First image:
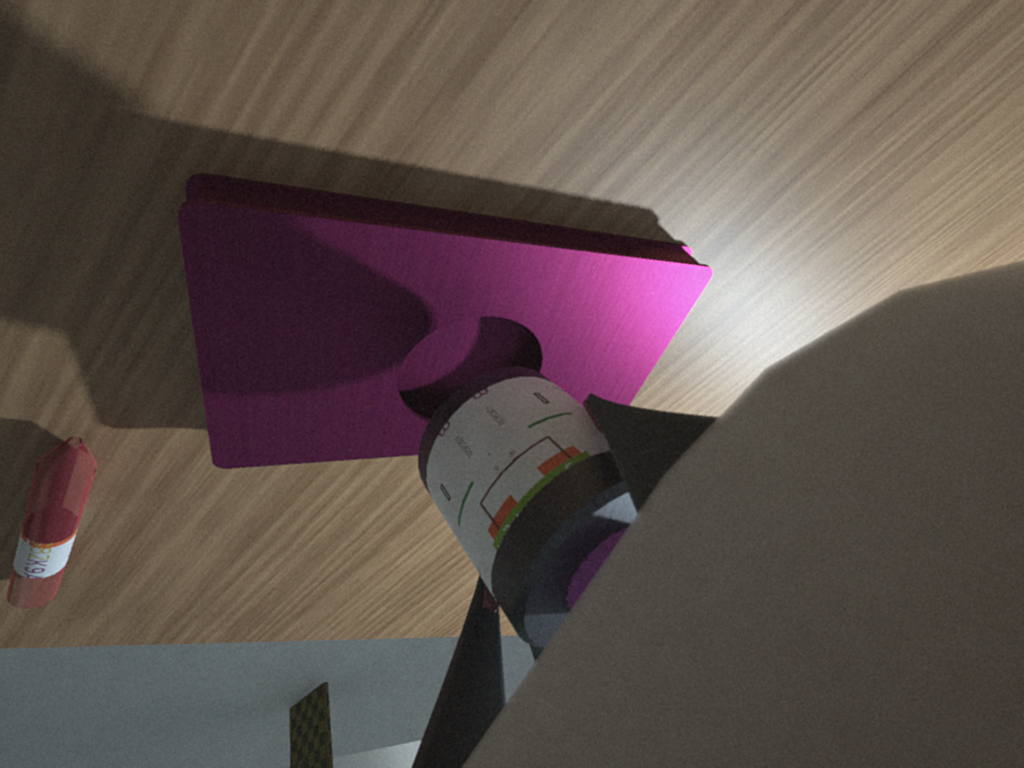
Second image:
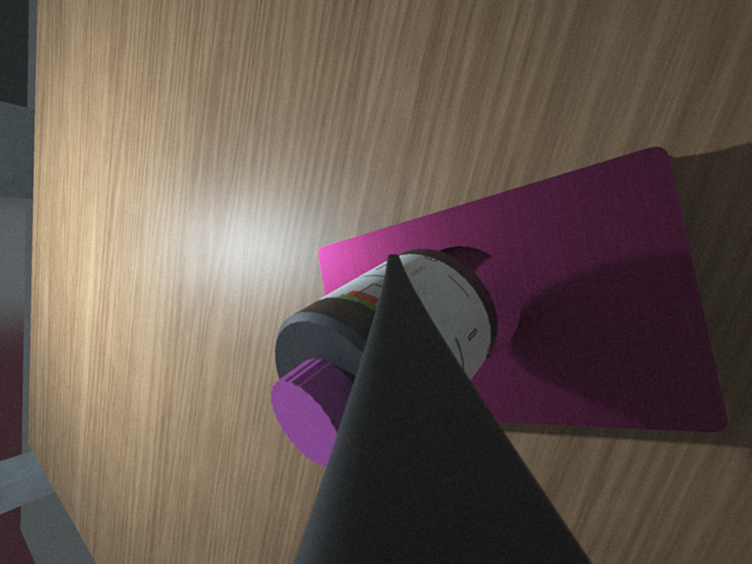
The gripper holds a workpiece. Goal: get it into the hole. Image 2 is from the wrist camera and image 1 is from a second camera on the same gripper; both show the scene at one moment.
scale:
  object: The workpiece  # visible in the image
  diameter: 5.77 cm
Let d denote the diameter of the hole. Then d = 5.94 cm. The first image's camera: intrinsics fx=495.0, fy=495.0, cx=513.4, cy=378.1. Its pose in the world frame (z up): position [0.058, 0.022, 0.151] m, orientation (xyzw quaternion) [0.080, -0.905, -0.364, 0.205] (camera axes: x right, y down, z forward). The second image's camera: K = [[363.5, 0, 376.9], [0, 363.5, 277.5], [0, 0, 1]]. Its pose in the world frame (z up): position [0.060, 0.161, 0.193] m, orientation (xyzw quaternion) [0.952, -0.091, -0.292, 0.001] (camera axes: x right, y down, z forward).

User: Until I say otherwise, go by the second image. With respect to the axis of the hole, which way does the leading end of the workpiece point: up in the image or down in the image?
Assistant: Up

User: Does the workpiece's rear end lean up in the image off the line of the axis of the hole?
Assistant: No

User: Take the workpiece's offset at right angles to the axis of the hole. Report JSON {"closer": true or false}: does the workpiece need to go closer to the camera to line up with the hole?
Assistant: {"closer": false}

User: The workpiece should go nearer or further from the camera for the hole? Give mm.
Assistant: Further, 1.0 mm.

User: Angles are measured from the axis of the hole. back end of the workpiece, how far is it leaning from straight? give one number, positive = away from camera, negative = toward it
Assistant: +11°

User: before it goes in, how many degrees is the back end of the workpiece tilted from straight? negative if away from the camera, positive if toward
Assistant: -11°

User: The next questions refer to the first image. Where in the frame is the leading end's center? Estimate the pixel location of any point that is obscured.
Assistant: [491, 436]

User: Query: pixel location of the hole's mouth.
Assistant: [472, 376]

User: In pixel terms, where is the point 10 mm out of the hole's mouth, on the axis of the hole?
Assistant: [479, 393]

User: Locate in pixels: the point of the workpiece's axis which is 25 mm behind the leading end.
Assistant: [529, 478]

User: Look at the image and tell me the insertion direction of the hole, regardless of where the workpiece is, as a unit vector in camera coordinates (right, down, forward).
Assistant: [-0.31, -0.69, 0.65]

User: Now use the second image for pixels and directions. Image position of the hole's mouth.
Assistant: [458, 304]

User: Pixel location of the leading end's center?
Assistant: [434, 310]

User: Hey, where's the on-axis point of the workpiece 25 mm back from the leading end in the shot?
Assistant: [403, 337]

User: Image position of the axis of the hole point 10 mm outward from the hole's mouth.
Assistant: [451, 306]

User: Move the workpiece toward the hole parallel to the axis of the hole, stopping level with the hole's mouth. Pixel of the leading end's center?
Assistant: [460, 302]

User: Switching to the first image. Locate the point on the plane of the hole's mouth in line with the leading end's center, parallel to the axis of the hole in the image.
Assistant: [470, 377]
